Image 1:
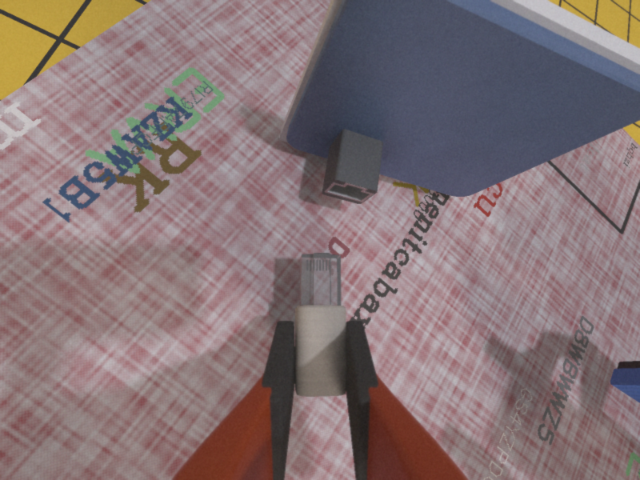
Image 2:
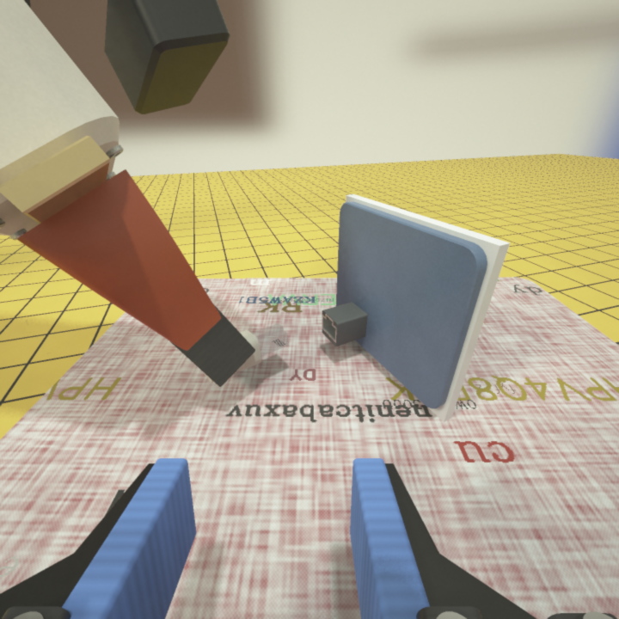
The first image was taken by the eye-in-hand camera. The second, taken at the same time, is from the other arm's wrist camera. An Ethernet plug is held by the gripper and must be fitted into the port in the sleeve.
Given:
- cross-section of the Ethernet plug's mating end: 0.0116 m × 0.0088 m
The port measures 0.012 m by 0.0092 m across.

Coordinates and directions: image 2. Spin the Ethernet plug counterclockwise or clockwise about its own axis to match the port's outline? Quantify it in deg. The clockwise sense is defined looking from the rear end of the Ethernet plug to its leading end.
clockwise, 11°
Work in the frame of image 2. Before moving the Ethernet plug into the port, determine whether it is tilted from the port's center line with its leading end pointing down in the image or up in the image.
up
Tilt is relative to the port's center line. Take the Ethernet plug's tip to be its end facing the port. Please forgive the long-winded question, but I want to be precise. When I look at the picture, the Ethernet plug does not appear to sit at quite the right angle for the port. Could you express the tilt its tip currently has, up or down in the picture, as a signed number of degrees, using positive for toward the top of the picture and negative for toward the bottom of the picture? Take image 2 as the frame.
+4°
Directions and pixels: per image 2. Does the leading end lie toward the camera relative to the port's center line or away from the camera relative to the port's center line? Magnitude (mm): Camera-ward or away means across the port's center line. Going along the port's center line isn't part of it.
away, 5 mm
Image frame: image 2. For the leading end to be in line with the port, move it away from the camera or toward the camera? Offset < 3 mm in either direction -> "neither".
toward
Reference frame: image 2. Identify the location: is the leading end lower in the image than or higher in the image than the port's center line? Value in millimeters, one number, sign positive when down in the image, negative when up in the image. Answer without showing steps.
-4
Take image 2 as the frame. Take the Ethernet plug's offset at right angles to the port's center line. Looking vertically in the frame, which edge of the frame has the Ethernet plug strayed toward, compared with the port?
The top edge
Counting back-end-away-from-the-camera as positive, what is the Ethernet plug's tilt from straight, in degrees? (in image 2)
-8 degrees
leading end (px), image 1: (319, 256)
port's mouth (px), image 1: (348, 192)
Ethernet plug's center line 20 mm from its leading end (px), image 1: (319, 323)
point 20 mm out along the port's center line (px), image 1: (339, 252)
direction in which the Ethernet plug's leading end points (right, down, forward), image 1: [0.00, -0.97, 0.23]
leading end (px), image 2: (282, 335)
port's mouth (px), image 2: (329, 328)
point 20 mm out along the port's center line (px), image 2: (292, 339)
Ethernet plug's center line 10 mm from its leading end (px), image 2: (263, 342)
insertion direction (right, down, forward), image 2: [0.89, -0.25, 0.39]
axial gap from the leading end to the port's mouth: 23 mm
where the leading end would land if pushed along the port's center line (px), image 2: (322, 322)
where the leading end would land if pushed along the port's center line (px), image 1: (330, 188)
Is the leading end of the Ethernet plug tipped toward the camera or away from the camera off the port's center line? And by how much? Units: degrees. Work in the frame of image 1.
toward, 1°
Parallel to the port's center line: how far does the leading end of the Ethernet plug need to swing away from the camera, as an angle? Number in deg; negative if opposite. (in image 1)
1
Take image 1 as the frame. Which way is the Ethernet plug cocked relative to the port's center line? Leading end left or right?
left
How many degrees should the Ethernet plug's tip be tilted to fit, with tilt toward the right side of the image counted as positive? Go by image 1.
9°
